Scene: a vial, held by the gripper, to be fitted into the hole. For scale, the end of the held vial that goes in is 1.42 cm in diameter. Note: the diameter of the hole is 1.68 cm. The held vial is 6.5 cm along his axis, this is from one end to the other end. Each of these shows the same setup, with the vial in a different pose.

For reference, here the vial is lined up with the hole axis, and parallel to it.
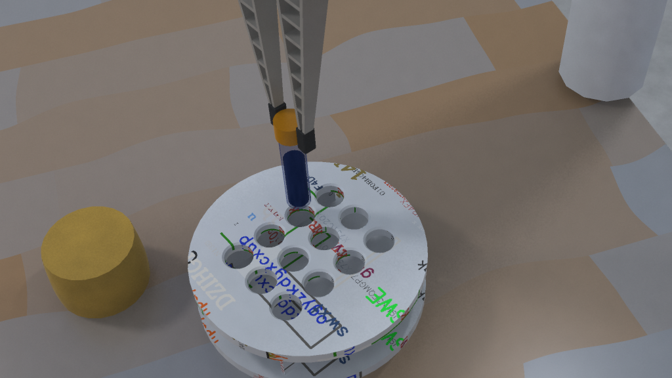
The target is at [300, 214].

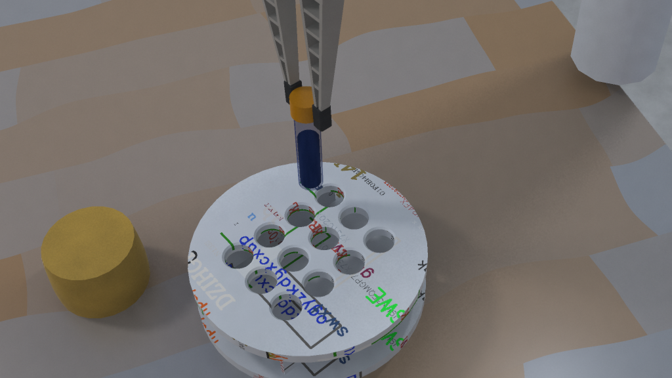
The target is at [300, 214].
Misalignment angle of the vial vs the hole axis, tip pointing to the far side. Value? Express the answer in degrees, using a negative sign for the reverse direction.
-1
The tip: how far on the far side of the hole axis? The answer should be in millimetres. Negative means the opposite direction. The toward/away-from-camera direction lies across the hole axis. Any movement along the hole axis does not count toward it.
5.5
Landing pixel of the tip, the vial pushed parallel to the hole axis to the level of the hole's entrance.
[313, 205]

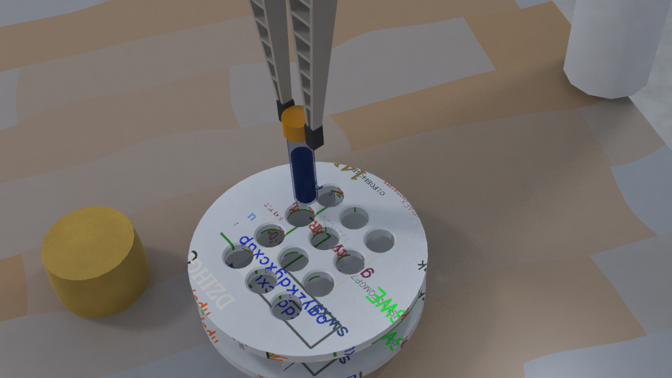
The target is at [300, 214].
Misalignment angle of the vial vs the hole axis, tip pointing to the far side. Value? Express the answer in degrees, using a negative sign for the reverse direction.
0
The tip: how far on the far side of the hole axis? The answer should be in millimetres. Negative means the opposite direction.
3.1
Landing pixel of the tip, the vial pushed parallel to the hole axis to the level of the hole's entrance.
[307, 209]

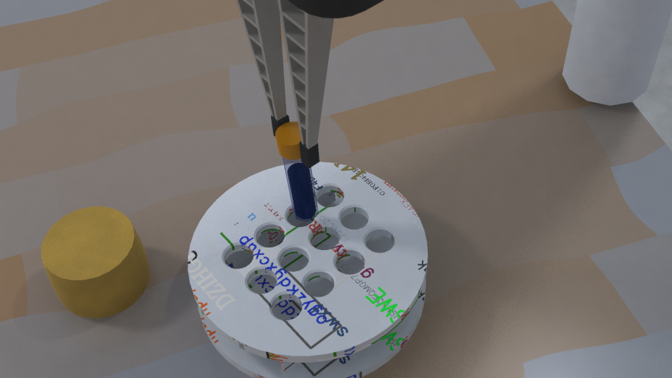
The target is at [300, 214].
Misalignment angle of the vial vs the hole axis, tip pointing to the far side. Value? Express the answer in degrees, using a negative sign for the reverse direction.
0
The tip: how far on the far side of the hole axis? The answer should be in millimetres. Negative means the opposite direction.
-7.9
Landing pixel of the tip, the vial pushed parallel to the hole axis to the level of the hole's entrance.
[307, 224]

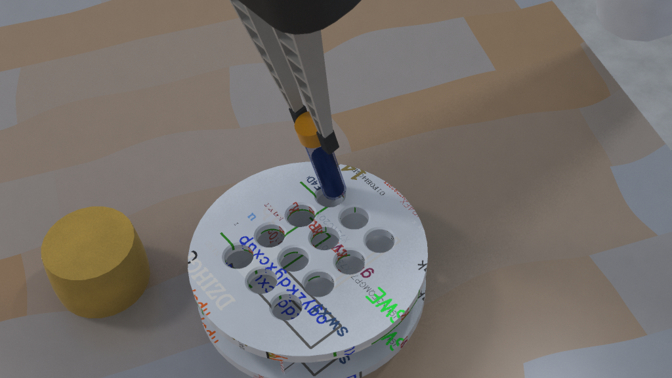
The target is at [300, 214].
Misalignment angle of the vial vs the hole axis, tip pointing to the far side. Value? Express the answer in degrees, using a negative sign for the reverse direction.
6
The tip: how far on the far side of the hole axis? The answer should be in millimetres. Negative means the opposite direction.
12.7
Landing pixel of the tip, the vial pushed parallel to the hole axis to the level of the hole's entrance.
[335, 194]

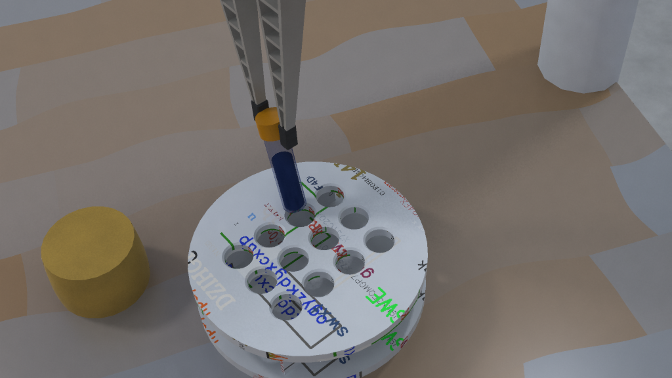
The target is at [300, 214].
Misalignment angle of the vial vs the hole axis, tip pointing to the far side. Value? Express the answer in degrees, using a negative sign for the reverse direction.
-10
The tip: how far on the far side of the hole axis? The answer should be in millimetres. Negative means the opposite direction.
6.1
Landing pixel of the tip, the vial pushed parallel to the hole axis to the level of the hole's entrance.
[295, 207]

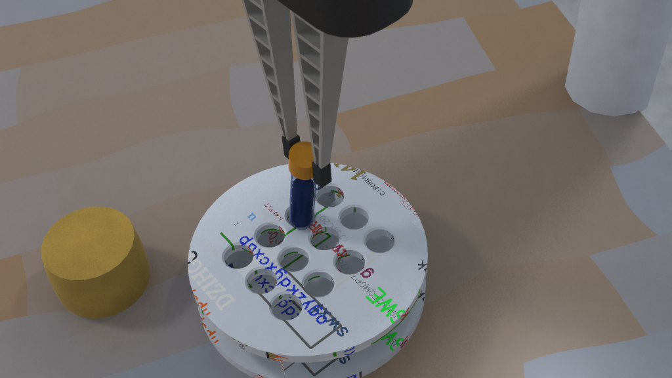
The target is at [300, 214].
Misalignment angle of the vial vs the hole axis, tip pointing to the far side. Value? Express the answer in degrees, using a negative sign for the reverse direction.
8
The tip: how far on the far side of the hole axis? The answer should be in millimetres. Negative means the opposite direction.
-5.2
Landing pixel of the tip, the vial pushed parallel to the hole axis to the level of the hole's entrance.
[301, 221]

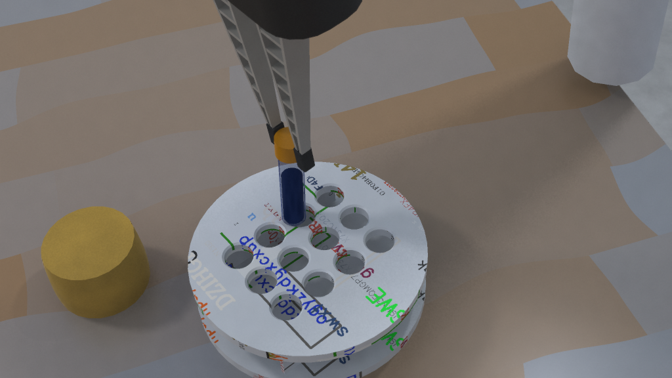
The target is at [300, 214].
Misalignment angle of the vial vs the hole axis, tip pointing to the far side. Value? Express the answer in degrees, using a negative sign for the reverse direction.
-1
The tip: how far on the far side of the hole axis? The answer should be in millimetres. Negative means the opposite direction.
-2.1
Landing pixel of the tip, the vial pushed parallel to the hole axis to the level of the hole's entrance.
[293, 218]
